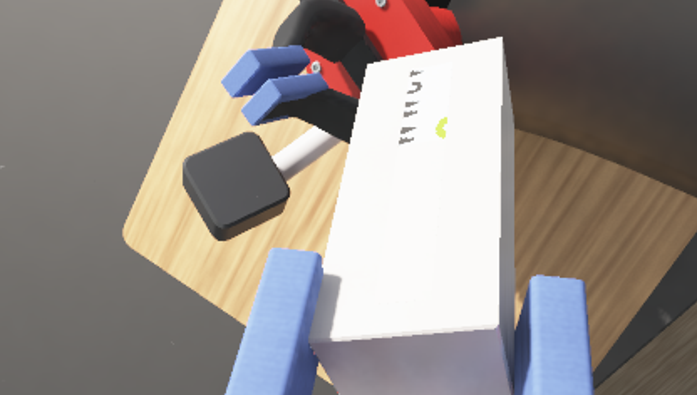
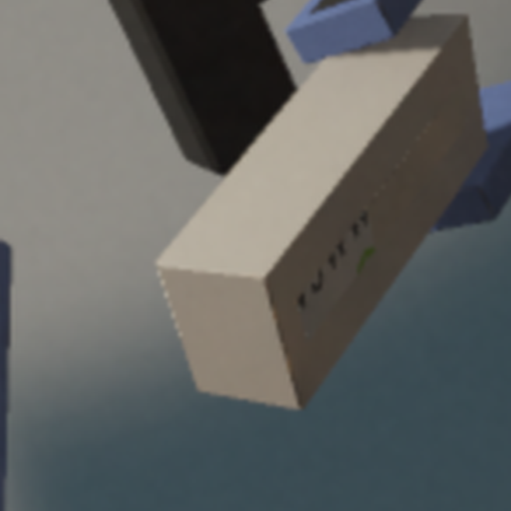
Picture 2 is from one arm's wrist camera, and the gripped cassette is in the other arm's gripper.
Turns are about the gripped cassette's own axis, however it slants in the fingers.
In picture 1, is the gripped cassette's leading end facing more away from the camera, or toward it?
away

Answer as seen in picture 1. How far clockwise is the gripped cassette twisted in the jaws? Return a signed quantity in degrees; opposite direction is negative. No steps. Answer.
-17

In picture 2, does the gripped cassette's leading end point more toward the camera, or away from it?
toward

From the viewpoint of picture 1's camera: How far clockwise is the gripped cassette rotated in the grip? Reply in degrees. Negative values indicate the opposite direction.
-17
